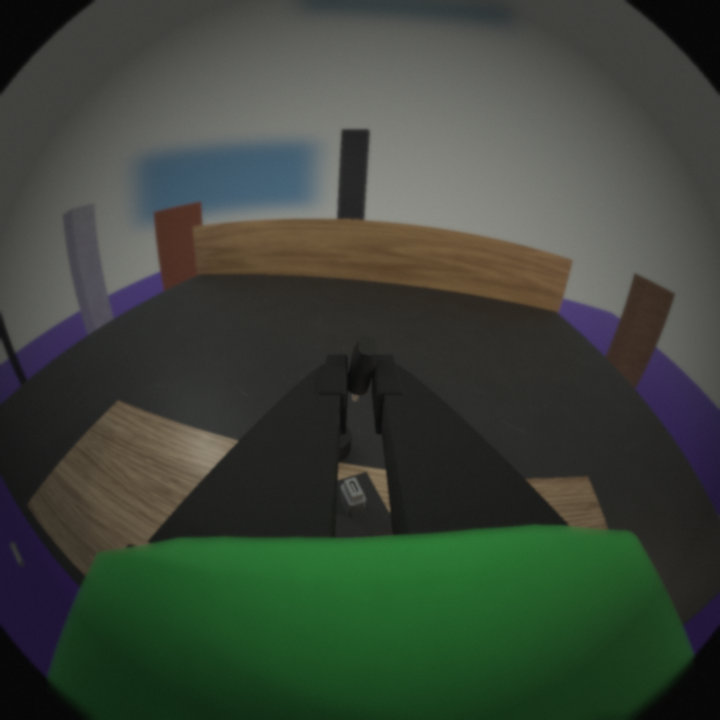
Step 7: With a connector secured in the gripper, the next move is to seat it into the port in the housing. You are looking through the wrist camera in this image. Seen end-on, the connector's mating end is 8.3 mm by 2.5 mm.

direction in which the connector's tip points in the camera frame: [-0.16, 0.66, 0.73]
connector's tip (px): (355, 393)

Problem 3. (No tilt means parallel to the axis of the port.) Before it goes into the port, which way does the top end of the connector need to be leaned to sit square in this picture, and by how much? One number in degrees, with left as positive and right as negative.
6.7°

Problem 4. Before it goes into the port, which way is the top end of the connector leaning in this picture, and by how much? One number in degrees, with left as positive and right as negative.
-6.7°
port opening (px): (353, 486)

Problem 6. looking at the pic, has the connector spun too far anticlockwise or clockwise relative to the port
clockwise

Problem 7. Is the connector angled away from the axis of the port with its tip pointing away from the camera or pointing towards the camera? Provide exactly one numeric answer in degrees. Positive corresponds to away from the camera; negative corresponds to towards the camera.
16.2

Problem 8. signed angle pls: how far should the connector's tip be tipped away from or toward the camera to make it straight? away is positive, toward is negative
-16.2°

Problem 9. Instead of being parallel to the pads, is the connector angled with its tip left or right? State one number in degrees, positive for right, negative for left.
-8.0
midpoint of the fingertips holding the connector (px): (359, 373)

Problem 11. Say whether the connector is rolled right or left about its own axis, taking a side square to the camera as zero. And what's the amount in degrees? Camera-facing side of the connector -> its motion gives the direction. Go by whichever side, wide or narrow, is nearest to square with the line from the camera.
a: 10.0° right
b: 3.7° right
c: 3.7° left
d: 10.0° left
a

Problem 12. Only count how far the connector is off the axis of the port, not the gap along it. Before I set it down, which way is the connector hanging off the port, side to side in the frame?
Left

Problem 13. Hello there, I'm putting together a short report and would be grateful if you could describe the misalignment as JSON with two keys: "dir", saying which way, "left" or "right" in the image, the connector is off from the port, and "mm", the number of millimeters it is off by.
{"dir": "left", "mm": 2.3}
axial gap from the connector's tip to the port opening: 77.3 mm

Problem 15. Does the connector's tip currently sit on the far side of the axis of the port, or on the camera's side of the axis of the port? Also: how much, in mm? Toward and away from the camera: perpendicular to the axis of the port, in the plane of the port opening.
4.2 mm to the camera's side
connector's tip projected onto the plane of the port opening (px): (349, 491)
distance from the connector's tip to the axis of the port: 4.7 mm
